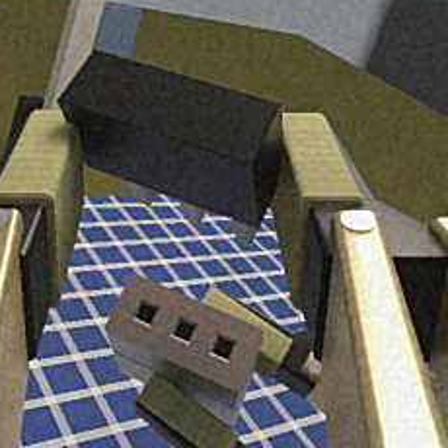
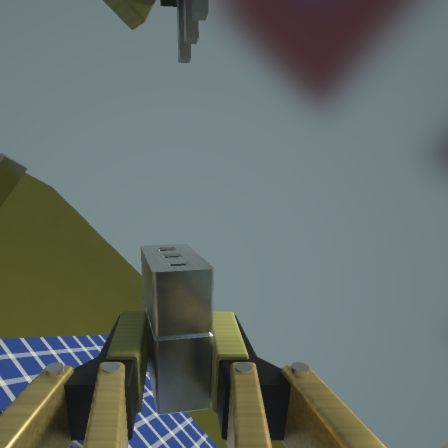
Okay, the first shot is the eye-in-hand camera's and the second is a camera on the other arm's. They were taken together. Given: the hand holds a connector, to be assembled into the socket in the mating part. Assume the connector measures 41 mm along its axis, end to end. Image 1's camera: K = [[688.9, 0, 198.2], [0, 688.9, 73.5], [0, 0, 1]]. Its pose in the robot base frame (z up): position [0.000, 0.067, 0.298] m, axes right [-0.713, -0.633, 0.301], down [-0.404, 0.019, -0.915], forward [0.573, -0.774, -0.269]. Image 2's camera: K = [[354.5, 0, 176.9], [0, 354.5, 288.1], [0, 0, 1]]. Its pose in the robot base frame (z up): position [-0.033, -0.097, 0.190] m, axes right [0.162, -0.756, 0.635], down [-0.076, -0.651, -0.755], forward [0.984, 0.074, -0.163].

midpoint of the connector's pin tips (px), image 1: (195, 215)

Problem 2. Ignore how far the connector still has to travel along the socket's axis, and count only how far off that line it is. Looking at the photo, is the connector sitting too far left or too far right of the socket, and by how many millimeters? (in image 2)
Too far right, 6.5 mm

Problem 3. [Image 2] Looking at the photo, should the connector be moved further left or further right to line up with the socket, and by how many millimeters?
Further left, 6.5 mm
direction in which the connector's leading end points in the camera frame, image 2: [0.03, 0.99, 0.17]
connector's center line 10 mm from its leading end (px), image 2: (191, 2)
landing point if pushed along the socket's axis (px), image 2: (191, 254)

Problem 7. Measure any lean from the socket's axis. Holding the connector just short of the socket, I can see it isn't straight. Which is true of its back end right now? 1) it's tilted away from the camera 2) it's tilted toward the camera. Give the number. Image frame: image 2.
1
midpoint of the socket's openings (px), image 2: (172, 255)
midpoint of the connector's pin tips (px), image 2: (191, 40)
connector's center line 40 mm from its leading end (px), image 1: (166, 103)
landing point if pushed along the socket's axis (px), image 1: (195, 309)
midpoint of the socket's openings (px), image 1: (184, 329)
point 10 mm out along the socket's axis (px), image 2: (172, 225)
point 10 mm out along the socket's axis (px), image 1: (183, 318)

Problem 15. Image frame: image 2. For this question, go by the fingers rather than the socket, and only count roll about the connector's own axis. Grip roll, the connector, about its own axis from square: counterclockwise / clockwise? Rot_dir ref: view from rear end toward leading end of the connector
clockwise

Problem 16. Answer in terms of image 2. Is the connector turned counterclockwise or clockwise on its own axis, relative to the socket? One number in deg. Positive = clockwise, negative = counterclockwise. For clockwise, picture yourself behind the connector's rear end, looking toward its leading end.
1.7
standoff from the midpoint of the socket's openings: 62.6 mm
